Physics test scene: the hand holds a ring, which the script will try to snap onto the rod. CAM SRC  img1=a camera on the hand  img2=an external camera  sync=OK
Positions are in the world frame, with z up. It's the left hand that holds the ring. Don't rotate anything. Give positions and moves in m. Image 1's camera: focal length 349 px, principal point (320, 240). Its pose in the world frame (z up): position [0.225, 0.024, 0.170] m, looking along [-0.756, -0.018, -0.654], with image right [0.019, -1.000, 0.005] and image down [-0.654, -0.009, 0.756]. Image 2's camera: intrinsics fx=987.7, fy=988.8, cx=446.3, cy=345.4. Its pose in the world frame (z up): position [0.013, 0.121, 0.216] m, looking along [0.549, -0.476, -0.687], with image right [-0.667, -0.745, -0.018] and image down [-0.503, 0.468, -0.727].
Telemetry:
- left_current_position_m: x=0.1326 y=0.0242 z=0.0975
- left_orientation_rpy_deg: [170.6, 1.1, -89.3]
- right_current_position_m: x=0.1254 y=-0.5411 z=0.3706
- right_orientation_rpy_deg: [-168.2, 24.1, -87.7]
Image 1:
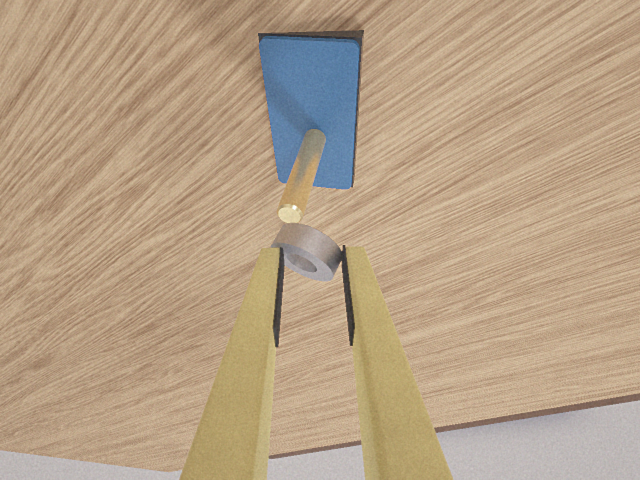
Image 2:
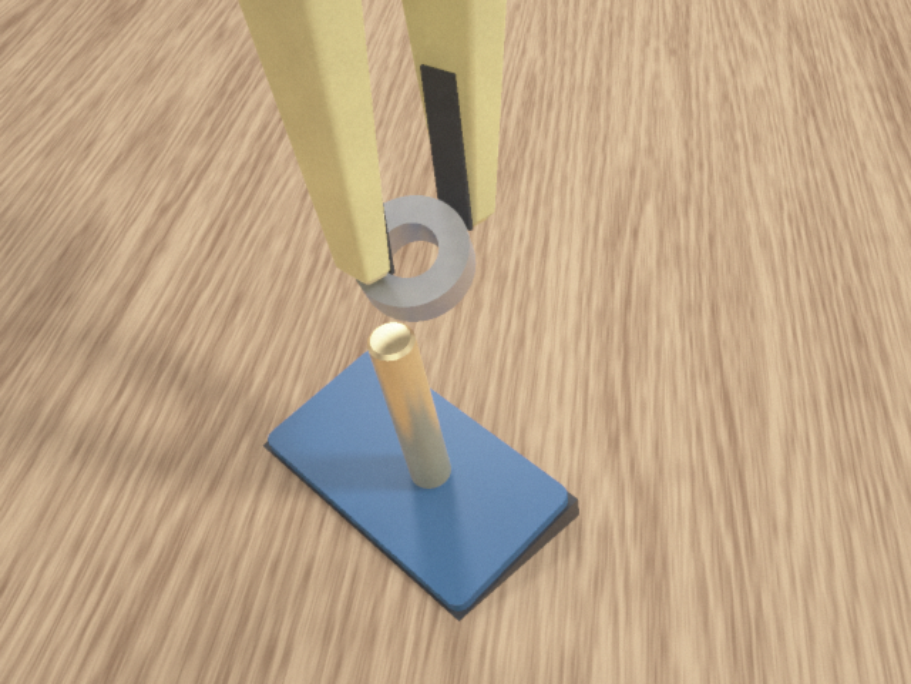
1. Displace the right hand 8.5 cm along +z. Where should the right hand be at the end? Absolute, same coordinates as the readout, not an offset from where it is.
x=0.1254 y=-0.5411 z=0.4556
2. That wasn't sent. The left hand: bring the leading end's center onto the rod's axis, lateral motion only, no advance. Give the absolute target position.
x=0.1320 y=0.0349 z=0.0955
